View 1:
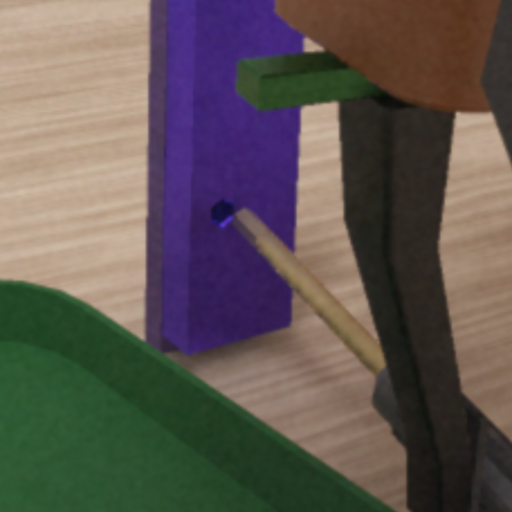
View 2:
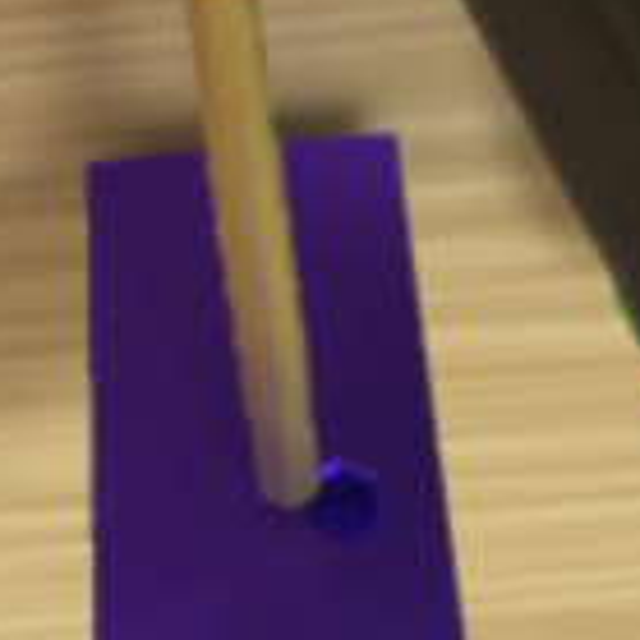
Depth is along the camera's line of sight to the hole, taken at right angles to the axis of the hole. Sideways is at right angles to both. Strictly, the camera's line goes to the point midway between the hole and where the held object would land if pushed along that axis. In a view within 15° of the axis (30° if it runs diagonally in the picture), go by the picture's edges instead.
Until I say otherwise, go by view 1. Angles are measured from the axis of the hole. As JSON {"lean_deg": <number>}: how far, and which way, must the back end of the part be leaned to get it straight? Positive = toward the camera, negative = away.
{"lean_deg": 10}
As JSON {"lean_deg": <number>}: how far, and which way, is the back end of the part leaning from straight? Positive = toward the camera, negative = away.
{"lean_deg": -10}
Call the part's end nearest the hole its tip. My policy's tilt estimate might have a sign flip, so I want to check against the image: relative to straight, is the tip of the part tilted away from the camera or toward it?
The tip is tilted toward the camera.
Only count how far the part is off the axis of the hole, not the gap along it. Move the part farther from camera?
No
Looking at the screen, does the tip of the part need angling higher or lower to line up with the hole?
Lower
